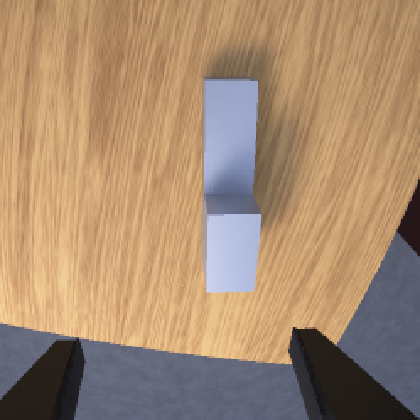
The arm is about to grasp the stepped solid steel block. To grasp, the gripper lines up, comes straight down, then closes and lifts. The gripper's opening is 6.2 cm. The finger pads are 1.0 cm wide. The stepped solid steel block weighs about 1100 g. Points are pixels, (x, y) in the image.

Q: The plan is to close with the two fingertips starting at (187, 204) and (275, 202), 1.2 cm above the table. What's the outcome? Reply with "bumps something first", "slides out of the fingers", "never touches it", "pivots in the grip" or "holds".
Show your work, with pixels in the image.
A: Way in: clear.
The fingers overlap it by 3.7 cm from their tips.
Width at the pads: 3.2 cm
Once gripped, the pads press on it head-on.
Weight: about 1100 g
Center of mass: (228, 205), 0.2 cm horizontally from the middle of where it's gripped
The pads can hold that.
Answer: holds
